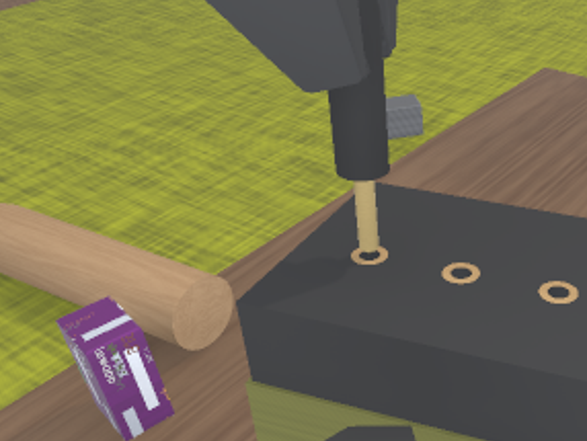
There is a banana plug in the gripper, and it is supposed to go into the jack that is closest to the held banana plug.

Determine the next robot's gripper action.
It's lined up and straight, so guide it straight in.
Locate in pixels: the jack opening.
(369, 255)
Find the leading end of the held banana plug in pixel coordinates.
(369, 249)
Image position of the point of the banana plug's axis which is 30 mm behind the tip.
(358, 111)
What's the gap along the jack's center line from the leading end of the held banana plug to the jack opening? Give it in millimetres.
1.4 mm
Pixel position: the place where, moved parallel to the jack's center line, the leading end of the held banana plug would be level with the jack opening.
(369, 255)
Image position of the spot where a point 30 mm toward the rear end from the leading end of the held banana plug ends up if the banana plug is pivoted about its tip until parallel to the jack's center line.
(357, 111)
